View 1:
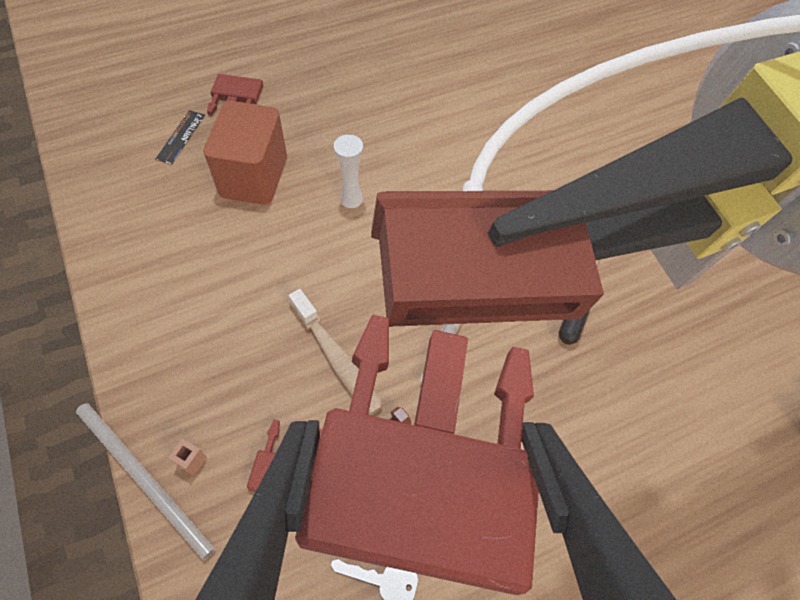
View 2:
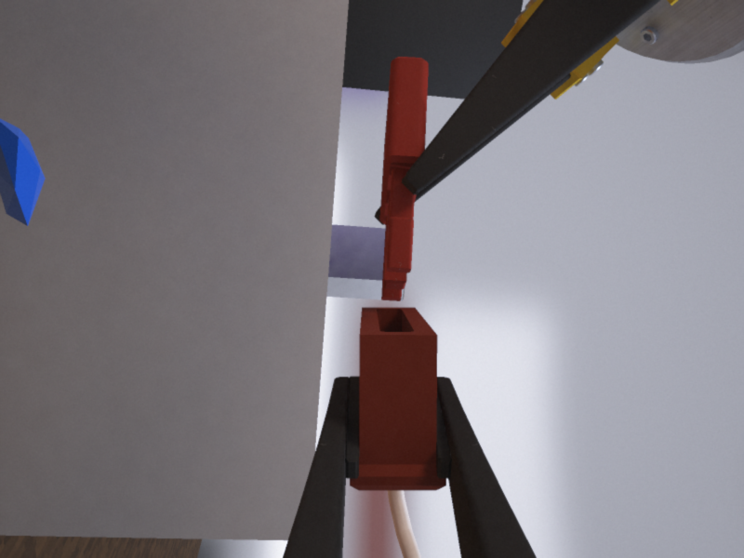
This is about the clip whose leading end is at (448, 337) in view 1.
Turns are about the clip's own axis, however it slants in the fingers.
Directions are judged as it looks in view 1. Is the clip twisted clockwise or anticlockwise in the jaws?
clockwise
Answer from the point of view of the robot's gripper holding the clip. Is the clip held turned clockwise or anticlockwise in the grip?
clockwise
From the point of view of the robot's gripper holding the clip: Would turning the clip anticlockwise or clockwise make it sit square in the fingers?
anticlockwise
